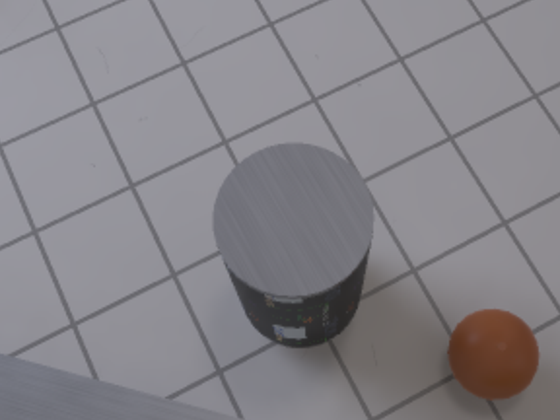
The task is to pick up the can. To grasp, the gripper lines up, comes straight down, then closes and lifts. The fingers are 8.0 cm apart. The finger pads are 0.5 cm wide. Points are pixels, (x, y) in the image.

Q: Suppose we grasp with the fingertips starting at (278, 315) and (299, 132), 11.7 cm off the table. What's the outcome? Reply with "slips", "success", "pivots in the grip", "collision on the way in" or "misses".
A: success
